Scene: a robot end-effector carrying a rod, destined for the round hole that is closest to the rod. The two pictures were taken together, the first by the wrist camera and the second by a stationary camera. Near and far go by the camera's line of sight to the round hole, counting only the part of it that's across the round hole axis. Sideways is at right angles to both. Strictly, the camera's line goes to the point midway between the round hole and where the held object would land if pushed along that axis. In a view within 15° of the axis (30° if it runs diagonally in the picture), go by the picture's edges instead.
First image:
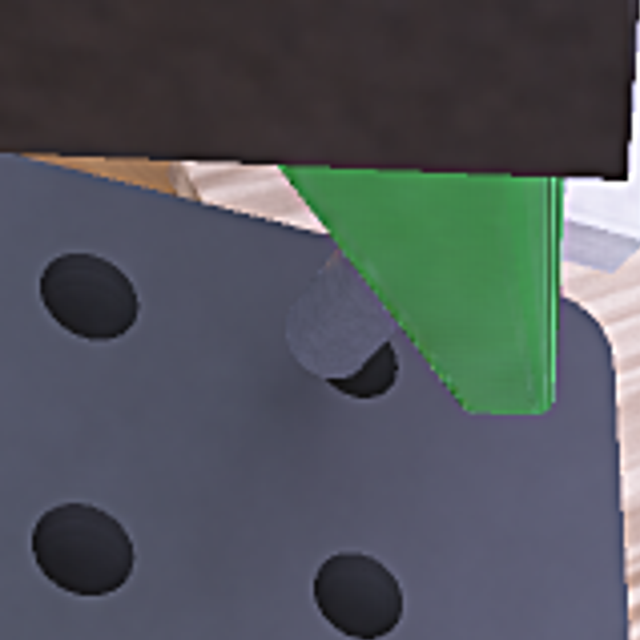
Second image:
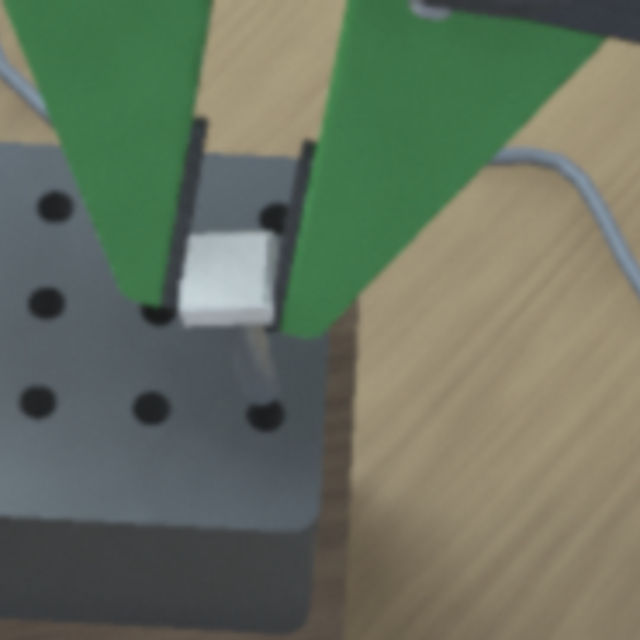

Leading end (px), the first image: (325, 338)
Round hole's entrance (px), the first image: (355, 357)
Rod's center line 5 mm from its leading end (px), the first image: (355, 304)
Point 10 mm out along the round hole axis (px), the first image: (417, 257)
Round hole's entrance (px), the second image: (265, 414)
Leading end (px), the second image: (262, 390)
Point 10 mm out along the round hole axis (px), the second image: (268, 375)
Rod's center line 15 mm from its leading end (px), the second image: (243, 329)
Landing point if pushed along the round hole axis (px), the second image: (261, 398)
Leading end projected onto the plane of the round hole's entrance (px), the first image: (314, 358)

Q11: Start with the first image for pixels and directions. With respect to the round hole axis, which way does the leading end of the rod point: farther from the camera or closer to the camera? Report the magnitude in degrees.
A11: 9° farther

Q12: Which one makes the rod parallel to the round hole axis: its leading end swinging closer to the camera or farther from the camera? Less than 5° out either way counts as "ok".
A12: Closer

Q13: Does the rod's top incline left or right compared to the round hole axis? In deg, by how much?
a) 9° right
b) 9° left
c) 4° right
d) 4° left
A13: c

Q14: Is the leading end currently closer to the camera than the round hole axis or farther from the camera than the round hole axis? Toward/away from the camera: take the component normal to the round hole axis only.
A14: Closer

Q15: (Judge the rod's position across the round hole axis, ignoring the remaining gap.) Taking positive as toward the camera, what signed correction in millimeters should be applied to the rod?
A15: -2 mm

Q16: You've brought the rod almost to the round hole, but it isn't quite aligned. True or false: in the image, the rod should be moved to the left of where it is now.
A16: False

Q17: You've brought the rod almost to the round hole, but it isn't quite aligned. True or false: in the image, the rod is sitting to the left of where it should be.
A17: True
